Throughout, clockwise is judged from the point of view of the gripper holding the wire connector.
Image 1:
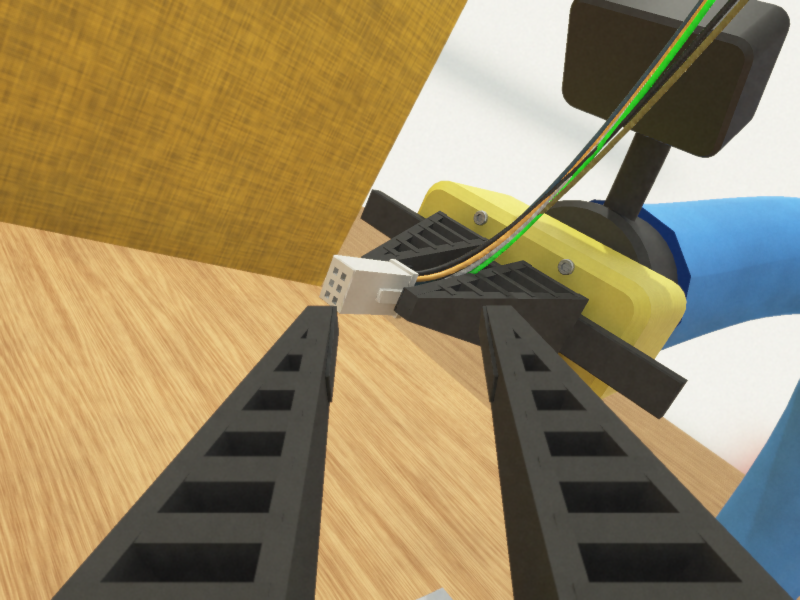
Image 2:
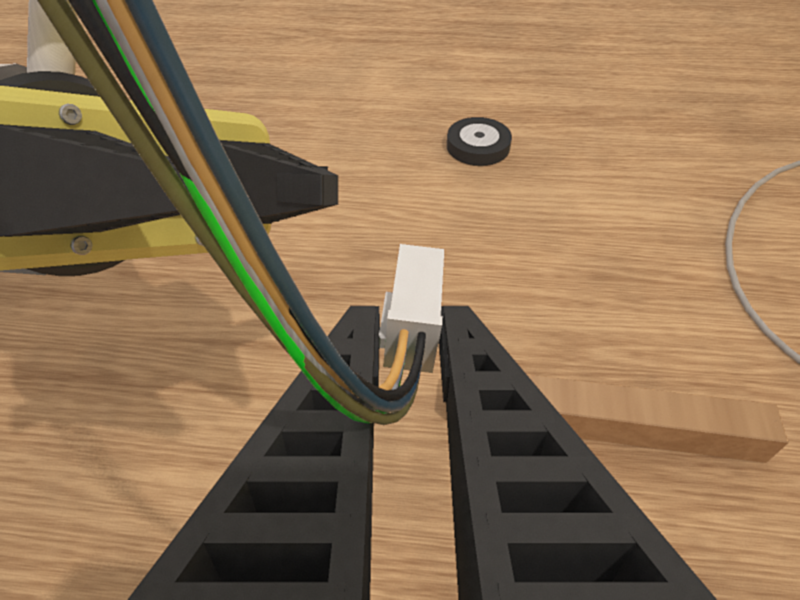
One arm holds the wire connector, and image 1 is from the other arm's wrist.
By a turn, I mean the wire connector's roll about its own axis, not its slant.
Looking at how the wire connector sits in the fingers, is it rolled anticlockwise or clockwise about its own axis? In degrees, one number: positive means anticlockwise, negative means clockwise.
-4
